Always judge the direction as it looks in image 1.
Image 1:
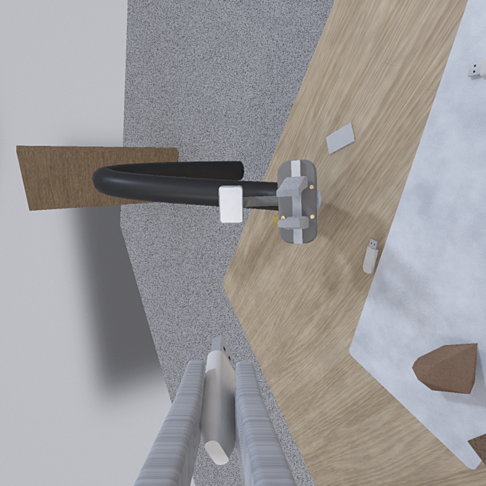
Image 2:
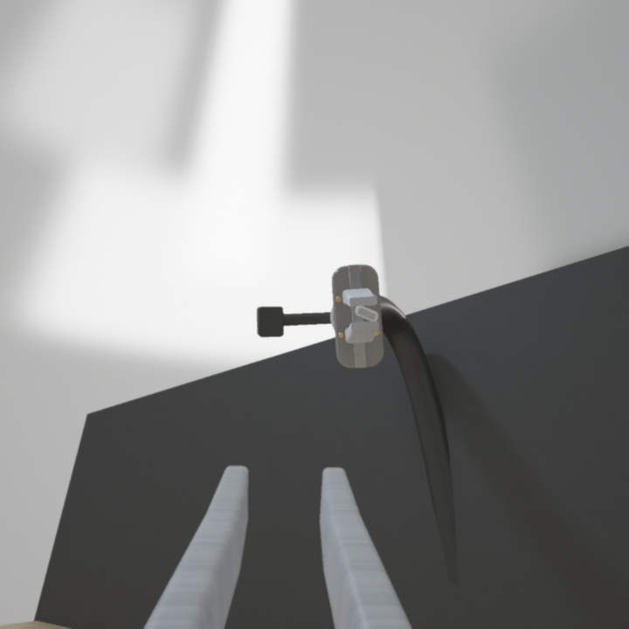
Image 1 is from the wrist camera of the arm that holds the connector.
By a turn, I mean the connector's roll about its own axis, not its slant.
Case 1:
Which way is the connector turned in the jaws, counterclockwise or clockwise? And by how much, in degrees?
27 deg counterclockwise
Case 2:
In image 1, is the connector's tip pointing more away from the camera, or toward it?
Away
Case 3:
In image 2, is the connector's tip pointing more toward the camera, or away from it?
Toward
